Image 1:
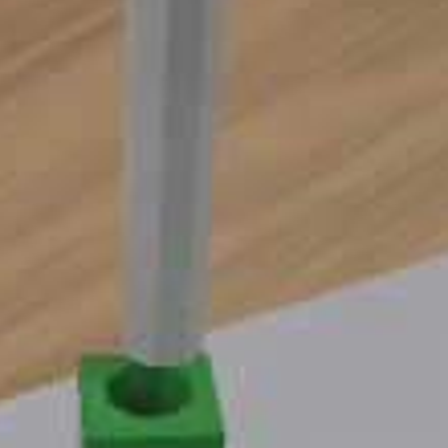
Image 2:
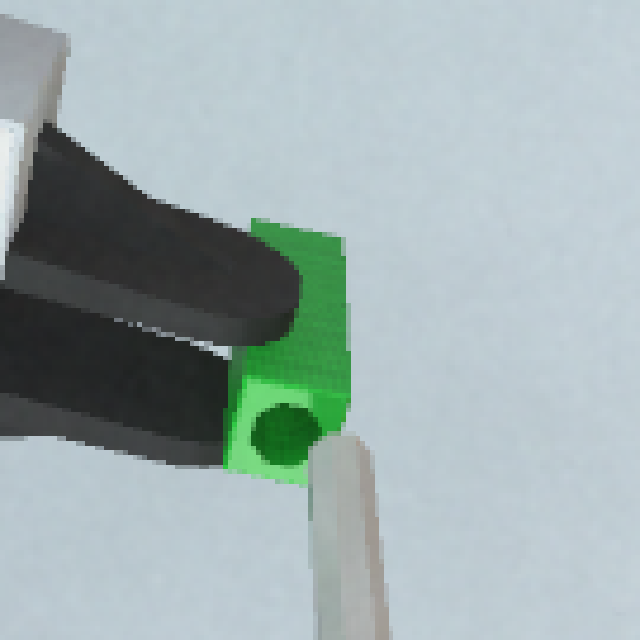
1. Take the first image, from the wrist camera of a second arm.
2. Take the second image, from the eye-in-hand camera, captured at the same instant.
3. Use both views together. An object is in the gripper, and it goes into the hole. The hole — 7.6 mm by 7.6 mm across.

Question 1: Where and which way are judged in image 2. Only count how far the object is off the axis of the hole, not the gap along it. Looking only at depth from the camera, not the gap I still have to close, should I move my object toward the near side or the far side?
Toward the near side.

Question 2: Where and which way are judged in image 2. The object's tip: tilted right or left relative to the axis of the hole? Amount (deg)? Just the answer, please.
left, 1°
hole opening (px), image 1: [149, 390]
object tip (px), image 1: [161, 344]
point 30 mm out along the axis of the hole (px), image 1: [162, 55]
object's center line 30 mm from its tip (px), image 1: [175, 13]
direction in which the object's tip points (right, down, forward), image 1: [0.01, 0.75, 0.66]
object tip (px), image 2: [338, 461]
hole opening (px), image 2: [285, 435]
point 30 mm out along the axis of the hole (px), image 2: [284, 597]
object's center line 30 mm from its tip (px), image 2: [351, 625]
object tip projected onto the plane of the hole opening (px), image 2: [338, 460]
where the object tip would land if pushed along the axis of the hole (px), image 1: [161, 346]

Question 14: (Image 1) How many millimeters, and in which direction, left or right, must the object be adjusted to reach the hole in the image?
0.9 mm, left
